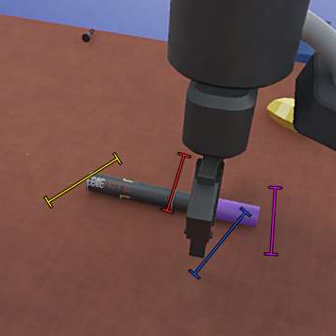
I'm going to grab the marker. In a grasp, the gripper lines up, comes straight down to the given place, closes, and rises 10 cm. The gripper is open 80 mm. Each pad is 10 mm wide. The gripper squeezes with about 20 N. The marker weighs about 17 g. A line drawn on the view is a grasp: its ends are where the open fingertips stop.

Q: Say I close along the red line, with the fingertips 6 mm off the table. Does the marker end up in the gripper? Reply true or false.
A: true
